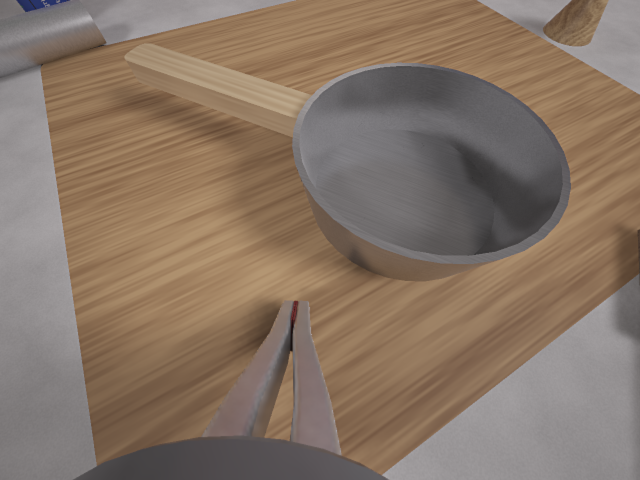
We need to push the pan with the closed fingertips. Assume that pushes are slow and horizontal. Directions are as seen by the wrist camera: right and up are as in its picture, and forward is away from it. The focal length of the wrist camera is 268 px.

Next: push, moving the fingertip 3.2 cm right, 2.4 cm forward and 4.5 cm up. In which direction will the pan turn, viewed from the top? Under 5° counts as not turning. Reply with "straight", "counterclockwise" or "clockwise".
straight

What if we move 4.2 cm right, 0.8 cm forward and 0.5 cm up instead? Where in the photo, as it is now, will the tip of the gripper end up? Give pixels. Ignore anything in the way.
(379, 301)
